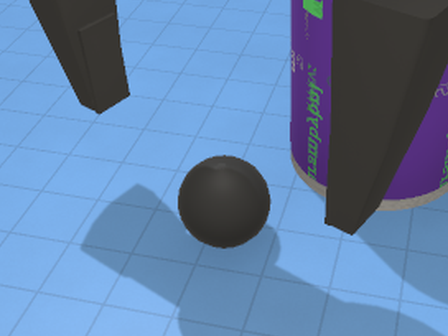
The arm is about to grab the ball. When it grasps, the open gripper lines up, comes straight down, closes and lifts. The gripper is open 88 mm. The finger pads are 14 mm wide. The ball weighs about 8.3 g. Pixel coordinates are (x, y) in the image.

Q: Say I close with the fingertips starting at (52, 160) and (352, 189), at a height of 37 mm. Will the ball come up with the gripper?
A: No
